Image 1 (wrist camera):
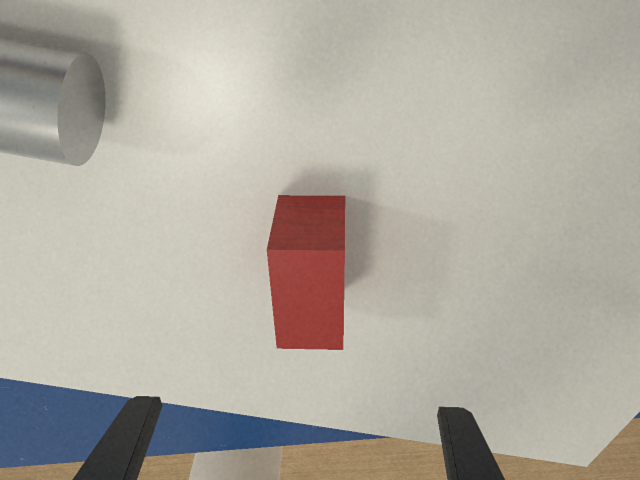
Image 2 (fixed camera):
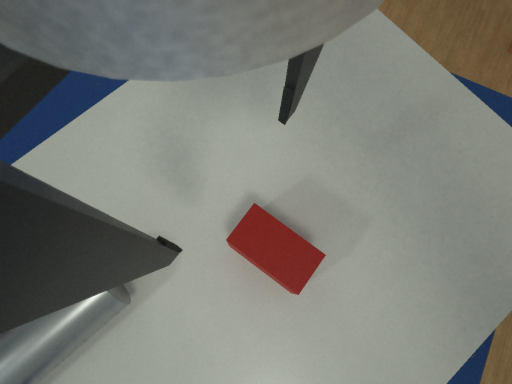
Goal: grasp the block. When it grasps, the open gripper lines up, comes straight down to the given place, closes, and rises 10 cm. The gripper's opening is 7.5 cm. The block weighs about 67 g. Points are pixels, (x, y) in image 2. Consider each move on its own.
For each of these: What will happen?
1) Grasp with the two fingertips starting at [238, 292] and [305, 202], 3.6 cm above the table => It's held firmly, and lifts cleanly.
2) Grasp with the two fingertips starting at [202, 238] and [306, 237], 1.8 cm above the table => It slips out as the fingers close.
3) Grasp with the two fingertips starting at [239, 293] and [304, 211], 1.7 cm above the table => It's held firmly, and lifts cleanly.
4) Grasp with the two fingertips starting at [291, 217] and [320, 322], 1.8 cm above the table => It slips out as the fingers close.
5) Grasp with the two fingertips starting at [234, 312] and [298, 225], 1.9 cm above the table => It's held firmly, and lifts cleanly.
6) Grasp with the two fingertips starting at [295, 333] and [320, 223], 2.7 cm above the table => A finger catches its edge, and pushes it aside.
